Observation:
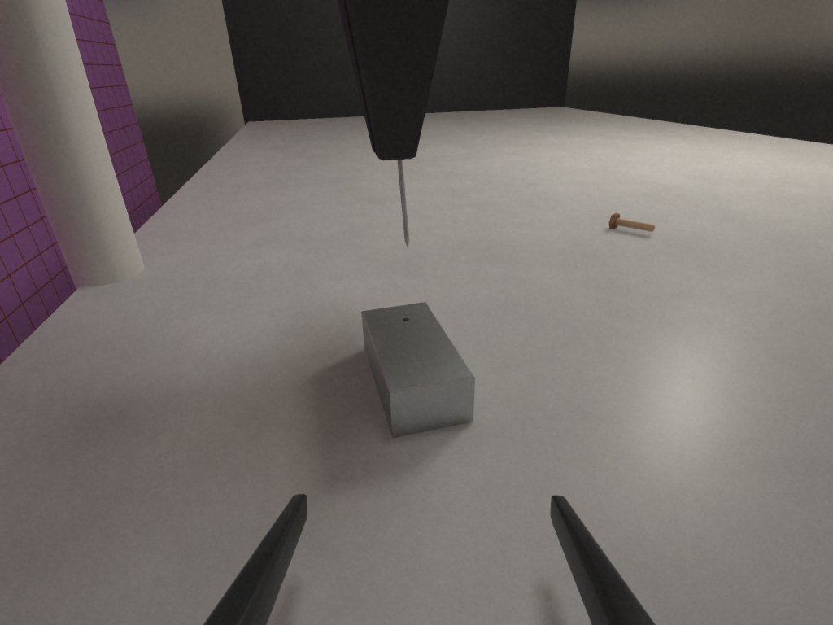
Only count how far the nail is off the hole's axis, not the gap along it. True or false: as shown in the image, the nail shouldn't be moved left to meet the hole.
False
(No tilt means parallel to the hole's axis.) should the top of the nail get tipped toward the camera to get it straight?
yes
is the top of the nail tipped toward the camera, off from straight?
no
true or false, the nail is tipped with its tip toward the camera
true
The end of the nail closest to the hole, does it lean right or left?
It leans right.
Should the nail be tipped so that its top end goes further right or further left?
right
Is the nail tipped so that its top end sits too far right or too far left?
left
